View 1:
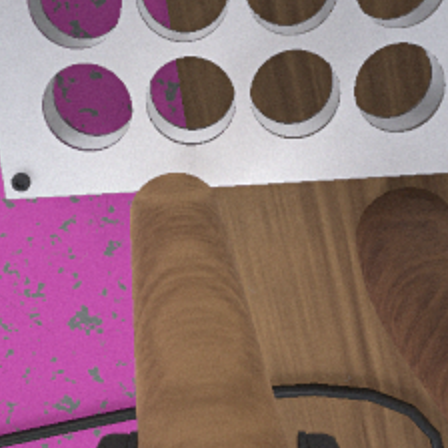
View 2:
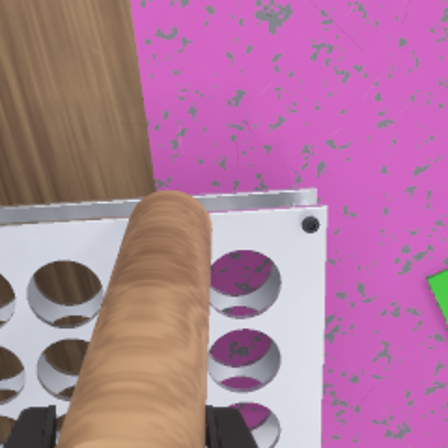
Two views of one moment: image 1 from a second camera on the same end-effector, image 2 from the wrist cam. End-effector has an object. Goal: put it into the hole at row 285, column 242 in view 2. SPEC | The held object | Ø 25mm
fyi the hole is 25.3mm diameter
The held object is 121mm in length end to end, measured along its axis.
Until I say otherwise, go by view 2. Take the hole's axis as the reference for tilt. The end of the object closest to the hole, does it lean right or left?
It leans right.

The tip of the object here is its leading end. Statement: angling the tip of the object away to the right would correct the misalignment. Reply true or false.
false

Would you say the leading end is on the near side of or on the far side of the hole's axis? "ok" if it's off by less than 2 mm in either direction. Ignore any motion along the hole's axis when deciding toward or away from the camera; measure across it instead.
Near side

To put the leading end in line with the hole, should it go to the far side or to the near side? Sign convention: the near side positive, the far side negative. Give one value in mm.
-30.8

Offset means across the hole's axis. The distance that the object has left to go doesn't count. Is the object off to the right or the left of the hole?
It's off to the left.

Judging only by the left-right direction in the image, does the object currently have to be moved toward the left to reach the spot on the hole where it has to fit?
No

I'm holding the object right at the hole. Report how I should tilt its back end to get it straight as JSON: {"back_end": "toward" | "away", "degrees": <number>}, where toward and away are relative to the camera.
{"back_end": "away", "degrees": 4}

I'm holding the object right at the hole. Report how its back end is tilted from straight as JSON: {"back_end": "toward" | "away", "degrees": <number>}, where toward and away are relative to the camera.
{"back_end": "toward", "degrees": 4}
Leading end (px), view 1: [175, 215]
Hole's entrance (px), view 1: [87, 108]
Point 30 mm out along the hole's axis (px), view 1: [70, 138]
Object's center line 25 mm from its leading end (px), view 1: [181, 255]
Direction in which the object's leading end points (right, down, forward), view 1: [-0.11, -0.40, 0.91]
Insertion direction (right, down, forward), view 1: [0.00, -0.36, 0.93]
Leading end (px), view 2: [169, 230]
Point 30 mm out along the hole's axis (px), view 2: [256, 332]
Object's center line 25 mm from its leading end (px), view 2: [164, 263]
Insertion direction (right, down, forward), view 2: [0.00, -0.36, 0.93]
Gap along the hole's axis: 15.3 mm
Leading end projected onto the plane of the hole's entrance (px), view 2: [167, 210]
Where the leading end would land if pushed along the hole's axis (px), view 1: [177, 196]

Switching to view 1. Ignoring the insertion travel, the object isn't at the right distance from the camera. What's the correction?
Bring it closer to the camera.
